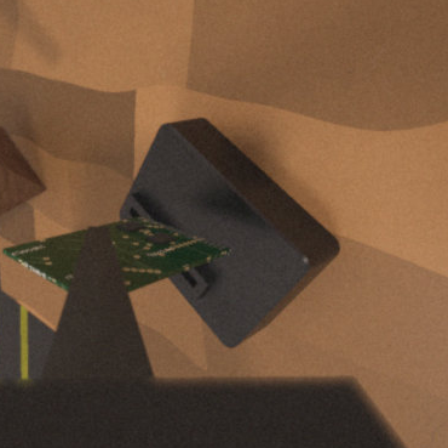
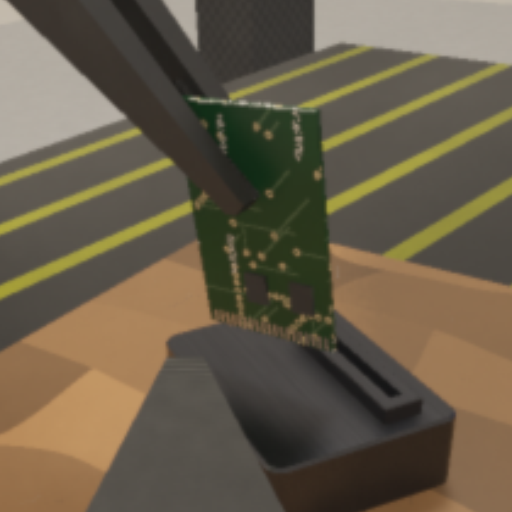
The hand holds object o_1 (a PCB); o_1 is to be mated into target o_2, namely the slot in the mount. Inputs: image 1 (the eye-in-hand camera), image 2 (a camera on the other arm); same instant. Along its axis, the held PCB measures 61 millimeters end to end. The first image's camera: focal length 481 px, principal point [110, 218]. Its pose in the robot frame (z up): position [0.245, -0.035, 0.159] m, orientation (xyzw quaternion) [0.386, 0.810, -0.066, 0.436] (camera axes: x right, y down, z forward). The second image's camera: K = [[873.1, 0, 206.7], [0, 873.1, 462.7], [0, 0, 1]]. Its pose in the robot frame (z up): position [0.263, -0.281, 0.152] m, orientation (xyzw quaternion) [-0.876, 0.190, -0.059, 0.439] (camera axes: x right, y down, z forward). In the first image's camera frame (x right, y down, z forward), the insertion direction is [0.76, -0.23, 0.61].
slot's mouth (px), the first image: [161, 245]
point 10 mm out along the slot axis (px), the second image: [355, 326]
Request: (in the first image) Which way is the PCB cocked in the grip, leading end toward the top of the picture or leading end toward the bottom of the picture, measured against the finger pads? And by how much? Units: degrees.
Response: down, 4.8°
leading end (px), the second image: [271, 334]
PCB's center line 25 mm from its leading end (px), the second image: [260, 249]
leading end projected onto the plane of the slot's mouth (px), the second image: [271, 362]
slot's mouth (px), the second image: [354, 358]
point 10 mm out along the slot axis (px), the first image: [143, 252]
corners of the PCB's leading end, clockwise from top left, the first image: [141, 215], [231, 248], [230, 253], [141, 219]
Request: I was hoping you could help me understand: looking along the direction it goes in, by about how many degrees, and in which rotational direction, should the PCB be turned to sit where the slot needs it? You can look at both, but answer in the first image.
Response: 28.7° clockwise
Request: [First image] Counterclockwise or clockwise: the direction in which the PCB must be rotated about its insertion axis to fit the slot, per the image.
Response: clockwise
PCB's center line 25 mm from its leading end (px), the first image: [134, 247]
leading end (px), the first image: [182, 233]
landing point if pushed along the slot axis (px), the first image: [198, 227]
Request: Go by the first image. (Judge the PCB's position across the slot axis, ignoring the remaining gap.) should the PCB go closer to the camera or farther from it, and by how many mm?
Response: farther from the camera, 22.4 mm
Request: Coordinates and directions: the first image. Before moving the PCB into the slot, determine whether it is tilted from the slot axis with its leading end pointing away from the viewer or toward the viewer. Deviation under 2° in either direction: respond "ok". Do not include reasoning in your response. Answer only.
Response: away
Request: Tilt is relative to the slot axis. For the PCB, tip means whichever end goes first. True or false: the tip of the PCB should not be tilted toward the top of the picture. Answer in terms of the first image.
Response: False
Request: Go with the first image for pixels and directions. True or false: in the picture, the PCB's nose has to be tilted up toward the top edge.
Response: True
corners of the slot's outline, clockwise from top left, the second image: [311, 327], [322, 324], [402, 394], [389, 398]
